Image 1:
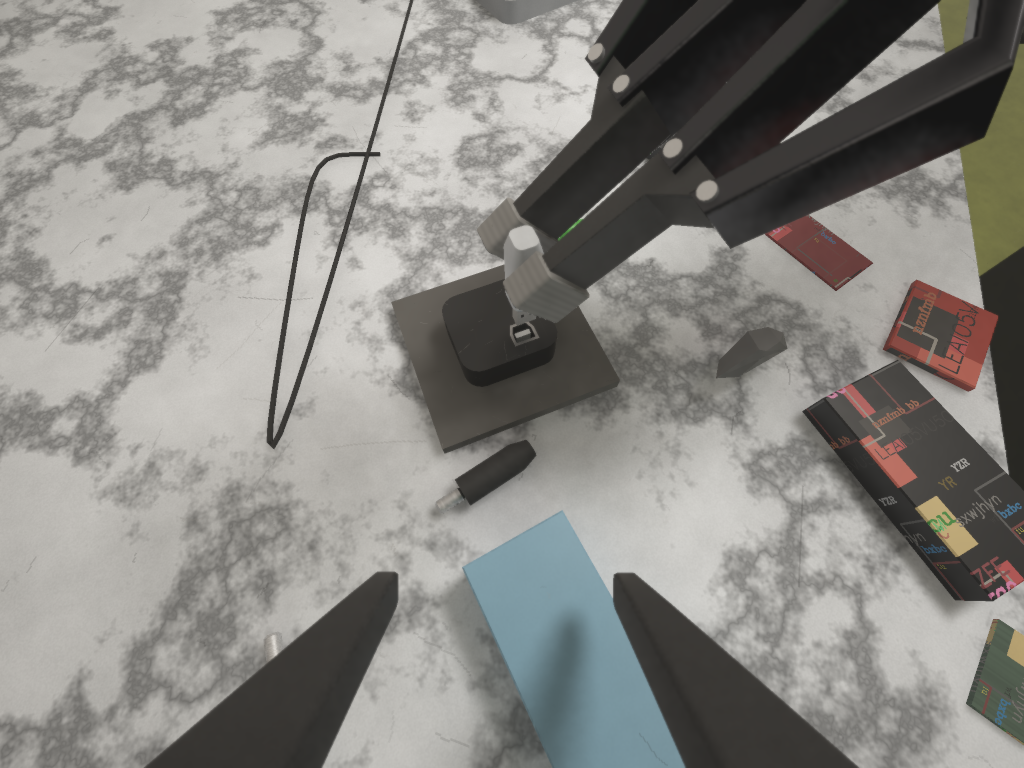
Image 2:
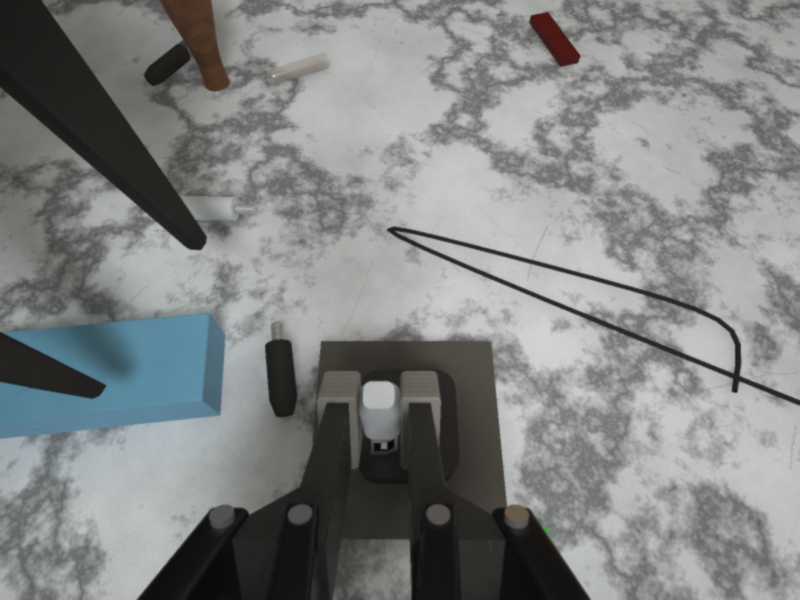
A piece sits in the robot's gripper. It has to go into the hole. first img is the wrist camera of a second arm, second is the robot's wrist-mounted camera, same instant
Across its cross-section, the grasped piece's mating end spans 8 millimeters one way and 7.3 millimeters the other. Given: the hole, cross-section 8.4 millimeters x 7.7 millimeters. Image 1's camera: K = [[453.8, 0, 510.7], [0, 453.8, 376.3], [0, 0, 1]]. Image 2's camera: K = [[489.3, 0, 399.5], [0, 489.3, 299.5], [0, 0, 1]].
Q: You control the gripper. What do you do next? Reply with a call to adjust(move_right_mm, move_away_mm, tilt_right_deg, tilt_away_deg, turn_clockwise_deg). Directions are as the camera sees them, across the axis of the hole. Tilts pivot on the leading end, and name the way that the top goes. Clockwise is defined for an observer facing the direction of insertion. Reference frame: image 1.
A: adjust(0.0, 0.0, 0, 0, 0)
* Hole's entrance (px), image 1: [522, 332]
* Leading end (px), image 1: [522, 315]
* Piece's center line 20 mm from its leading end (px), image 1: [523, 283]
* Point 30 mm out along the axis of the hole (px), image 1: [523, 288]
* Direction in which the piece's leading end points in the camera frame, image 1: [0.02, 0.42, 0.91]
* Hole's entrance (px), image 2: [384, 439]
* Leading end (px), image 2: [383, 431]
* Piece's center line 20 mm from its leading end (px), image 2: [381, 416]
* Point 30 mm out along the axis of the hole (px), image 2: [382, 419]
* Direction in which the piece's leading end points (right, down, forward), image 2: [0.00, 0.47, 0.88]
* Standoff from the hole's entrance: 13 mm
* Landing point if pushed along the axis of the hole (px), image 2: [384, 439]
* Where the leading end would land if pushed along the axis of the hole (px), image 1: [522, 332]
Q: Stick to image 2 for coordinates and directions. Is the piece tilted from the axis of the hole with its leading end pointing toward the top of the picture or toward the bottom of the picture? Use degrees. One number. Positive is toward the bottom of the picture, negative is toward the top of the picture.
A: 0
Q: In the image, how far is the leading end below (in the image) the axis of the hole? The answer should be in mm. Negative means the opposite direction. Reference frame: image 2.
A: 0
